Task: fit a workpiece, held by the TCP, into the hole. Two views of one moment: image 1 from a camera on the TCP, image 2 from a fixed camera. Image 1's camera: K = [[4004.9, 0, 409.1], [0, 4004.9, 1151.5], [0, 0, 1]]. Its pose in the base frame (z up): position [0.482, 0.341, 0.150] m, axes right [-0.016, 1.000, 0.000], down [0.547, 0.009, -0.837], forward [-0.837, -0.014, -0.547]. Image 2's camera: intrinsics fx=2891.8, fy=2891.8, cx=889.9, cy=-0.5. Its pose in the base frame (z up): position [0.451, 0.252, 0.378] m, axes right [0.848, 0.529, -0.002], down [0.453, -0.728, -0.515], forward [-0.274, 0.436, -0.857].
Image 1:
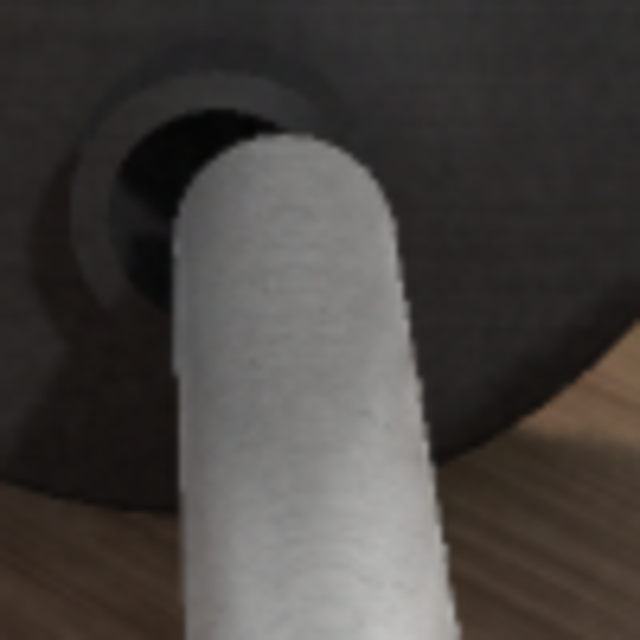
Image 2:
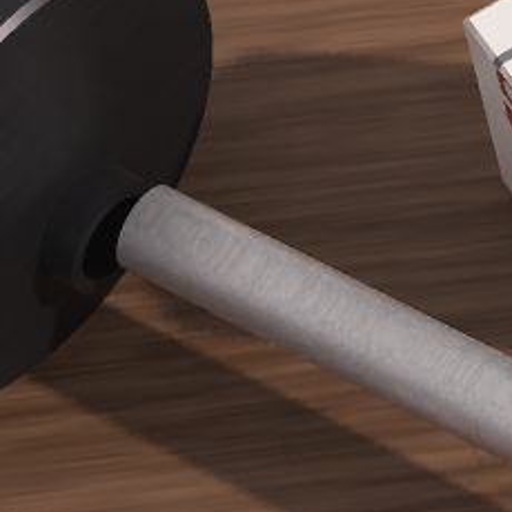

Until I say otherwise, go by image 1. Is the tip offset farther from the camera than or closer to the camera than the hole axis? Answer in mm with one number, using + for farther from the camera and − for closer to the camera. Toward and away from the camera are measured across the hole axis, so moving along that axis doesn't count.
0
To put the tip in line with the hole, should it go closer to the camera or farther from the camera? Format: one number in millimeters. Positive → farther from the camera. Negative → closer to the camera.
0
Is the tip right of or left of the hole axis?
Right
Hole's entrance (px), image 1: [220, 220]
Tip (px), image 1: [284, 242]
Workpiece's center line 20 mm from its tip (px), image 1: [299, 408]
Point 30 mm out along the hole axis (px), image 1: [192, 476]
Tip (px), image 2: [145, 226]
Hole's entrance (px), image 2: [115, 238]
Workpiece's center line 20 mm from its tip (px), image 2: [291, 300]
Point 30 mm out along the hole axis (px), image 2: [327, 363]
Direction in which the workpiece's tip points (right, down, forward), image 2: [-0.89, -0.40, 0.24]
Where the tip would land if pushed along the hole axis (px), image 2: [133, 219]
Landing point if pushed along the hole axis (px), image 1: [285, 229]
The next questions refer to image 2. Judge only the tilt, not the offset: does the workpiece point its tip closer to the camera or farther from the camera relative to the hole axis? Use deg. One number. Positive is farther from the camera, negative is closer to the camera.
-1
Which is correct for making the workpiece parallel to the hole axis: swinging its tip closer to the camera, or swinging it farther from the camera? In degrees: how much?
1° farther
